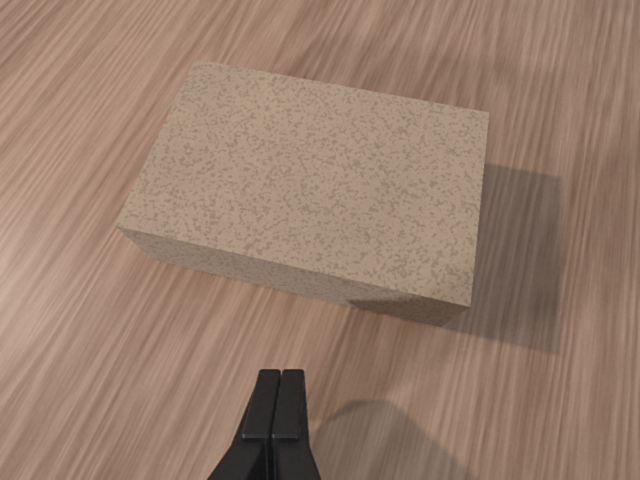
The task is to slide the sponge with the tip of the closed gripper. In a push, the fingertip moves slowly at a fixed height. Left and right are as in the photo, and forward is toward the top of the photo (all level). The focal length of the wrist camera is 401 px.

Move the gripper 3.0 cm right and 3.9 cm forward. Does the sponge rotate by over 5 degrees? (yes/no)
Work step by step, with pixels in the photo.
The push goes from (282, 411) to (391, 264).
In the photo, it goes mostly up.
The center of mass is at (314, 189).
The push's line passes right of the center of mass.
Pushing up, right of the center of mass, turns it counterclockwise.
Answer: yes

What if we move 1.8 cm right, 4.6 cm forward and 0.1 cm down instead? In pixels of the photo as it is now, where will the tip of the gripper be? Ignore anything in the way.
(349, 245)
